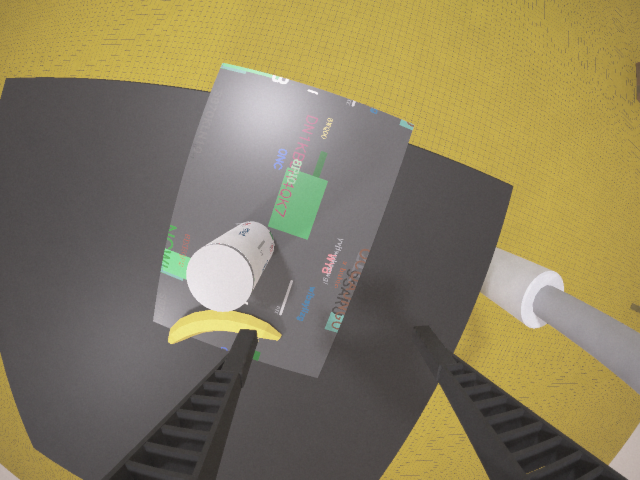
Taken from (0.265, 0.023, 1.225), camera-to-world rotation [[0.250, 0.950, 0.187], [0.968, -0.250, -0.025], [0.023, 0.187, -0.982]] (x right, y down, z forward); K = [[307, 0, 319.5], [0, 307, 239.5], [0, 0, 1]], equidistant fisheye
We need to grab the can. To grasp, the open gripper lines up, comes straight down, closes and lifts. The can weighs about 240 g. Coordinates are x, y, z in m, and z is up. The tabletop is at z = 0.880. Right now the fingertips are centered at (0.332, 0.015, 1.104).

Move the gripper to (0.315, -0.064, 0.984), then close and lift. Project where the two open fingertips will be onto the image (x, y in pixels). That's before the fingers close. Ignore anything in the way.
(190, 267) and (269, 268)

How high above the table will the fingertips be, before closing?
0.104 m

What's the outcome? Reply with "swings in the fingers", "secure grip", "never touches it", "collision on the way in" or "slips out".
secure grip

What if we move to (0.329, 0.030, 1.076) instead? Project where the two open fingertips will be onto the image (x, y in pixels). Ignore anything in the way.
(290, 299) and (420, 296)

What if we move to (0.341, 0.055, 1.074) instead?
(343, 308) and (461, 302)
